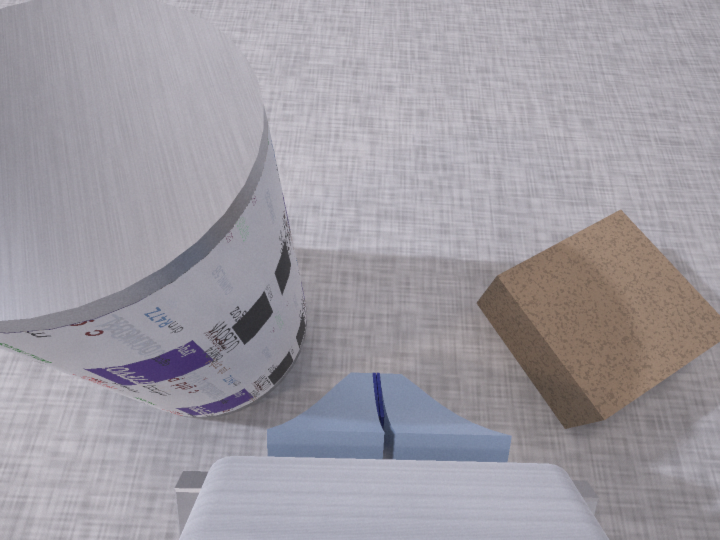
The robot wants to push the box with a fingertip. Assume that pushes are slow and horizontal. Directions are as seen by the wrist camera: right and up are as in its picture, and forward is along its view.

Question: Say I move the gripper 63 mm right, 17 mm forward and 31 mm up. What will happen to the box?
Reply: It slides, and turns clockwise by about 15° (seen from above).

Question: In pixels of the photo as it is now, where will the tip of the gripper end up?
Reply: (540, 294)

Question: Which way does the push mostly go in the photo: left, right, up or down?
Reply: right

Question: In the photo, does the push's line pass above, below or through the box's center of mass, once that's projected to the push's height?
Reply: Above it

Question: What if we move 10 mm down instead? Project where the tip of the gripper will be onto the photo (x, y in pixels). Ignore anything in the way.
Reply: (375, 416)

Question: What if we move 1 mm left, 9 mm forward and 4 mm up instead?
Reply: (371, 371)
